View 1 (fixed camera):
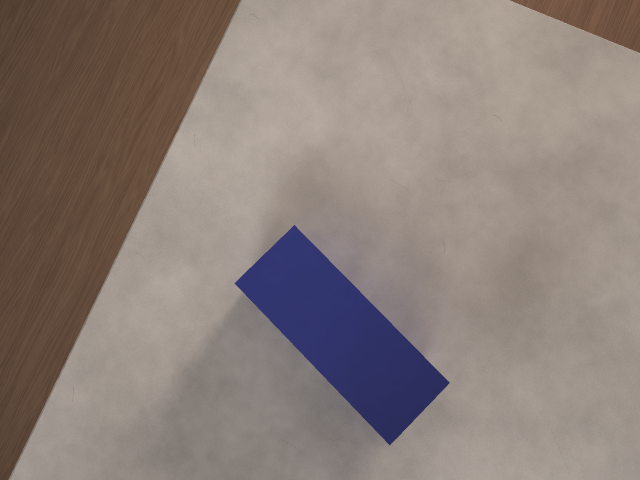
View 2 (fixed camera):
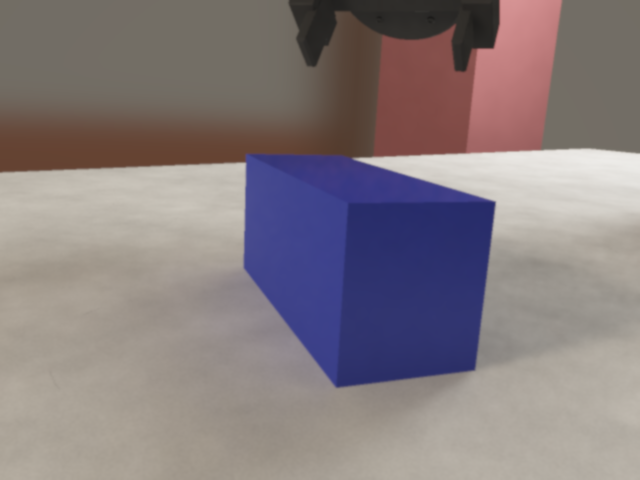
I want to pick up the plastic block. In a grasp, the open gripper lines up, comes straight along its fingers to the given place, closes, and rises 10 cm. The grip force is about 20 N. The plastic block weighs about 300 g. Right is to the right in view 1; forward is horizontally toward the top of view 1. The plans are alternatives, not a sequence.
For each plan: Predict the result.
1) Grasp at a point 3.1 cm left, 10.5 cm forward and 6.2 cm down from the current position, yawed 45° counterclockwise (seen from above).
It's held firmly, and lifts cleanly.
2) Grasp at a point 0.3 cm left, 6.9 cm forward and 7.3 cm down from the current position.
It slips out as the fingers close.
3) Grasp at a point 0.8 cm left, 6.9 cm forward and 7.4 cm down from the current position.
It slips out as the fingers close.
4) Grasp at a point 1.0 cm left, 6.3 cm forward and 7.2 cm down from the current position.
It slips out as the fingers close.
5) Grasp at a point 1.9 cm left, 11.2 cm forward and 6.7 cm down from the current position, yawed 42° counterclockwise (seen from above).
It's held firmly, and lifts cleanly.
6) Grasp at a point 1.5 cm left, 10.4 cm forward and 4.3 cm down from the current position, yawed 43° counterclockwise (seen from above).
The fingers miss it, and close on air.
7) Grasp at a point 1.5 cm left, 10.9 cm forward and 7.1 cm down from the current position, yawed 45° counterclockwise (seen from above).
It's held firmly, and lifts cleanly.
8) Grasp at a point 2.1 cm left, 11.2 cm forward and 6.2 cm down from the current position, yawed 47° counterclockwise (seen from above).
It's held firmly, and lifts cleanly.
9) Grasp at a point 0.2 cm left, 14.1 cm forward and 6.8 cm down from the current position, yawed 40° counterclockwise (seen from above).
A finger hits the plastic block on the way in.
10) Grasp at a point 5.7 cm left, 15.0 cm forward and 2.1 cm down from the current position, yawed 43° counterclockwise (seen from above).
The fingers miss it, and close on air.
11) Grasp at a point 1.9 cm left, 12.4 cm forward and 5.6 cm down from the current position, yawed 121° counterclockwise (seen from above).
A finger hits the plastic block on the way in.
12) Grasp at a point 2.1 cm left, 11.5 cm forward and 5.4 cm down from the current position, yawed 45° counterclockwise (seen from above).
It's held firmly, and lifts cleanly.
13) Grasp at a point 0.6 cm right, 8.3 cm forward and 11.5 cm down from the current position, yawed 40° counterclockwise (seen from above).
A finger hits the table on the way in.
